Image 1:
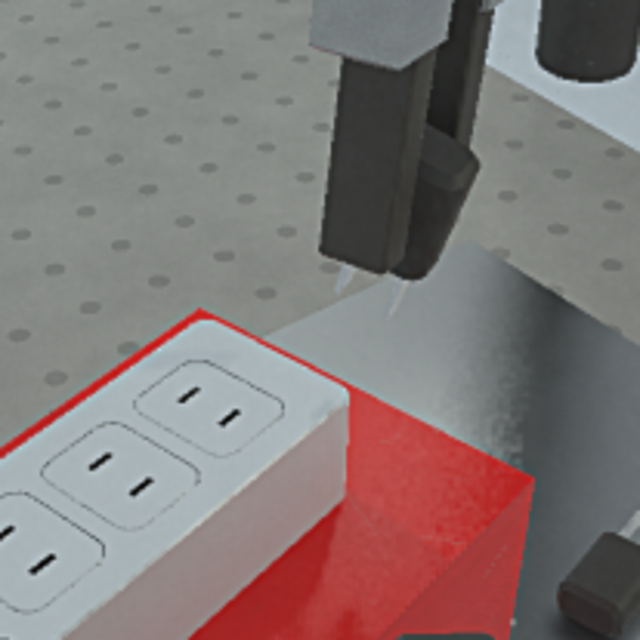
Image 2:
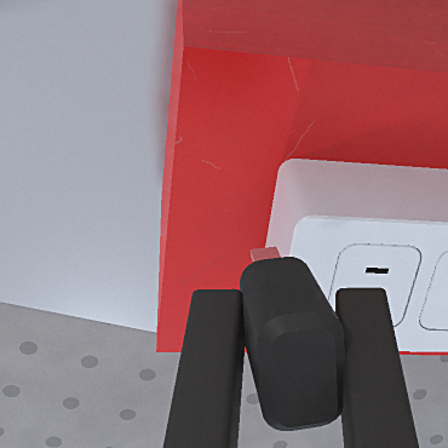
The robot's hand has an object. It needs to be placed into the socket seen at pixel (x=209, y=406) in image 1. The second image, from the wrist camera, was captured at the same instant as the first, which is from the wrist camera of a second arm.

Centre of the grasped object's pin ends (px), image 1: [365, 299]
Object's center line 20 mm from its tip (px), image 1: [389, 240]
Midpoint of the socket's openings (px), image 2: [372, 288]
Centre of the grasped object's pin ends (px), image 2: [264, 275]
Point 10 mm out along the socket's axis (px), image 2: [381, 311]
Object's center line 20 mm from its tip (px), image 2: [278, 309]
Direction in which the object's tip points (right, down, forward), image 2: [-0.18, -0.20, 0.96]
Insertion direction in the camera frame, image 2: [-0.14, -0.47, 0.87]
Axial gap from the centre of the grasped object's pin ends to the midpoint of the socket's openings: 18 mm
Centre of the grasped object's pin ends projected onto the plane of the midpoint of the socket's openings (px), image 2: [256, 232]
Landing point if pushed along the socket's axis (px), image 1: [362, 360]

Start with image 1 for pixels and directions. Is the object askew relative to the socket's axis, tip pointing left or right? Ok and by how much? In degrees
13.0° left

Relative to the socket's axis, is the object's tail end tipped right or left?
Right

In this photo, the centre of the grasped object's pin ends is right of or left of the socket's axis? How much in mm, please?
36 mm right

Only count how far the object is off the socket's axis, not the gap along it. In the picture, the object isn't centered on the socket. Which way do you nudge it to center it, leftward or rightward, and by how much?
Leftward, 36 mm

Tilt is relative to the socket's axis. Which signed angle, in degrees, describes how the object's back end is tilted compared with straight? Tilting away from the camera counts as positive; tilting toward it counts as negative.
-10.3°

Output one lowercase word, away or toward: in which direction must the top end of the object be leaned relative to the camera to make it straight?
away

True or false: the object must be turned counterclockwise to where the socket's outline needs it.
False

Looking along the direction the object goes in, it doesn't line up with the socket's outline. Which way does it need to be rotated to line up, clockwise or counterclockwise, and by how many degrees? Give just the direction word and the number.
clockwise 9.4

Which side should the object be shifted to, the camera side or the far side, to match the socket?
The camera side, 17 mm.

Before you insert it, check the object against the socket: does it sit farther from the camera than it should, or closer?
Farther

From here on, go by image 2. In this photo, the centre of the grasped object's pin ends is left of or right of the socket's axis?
Left
